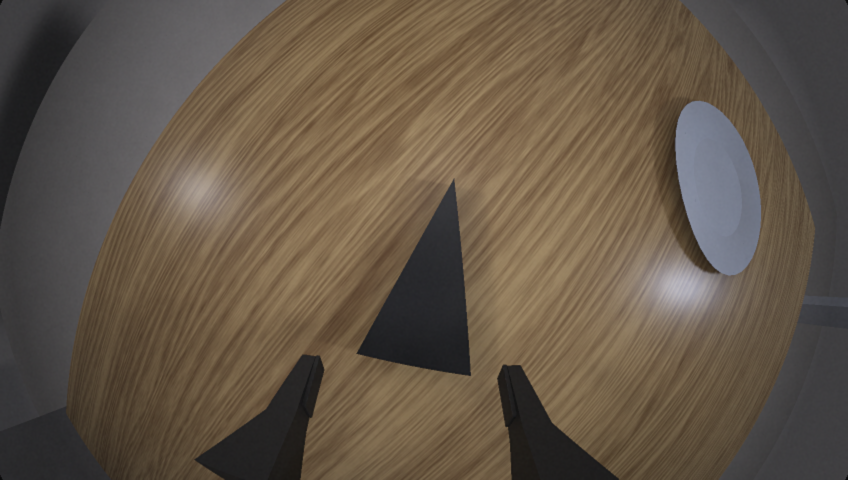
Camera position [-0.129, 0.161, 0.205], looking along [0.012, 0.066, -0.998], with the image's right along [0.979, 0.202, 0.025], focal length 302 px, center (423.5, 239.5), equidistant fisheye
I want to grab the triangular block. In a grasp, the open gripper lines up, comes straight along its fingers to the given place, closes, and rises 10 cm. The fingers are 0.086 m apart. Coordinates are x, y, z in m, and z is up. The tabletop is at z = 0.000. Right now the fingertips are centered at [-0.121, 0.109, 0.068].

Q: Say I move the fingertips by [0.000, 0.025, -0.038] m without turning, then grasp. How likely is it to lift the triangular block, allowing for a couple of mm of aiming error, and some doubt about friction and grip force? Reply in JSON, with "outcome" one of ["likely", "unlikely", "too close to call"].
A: {"outcome": "unlikely"}
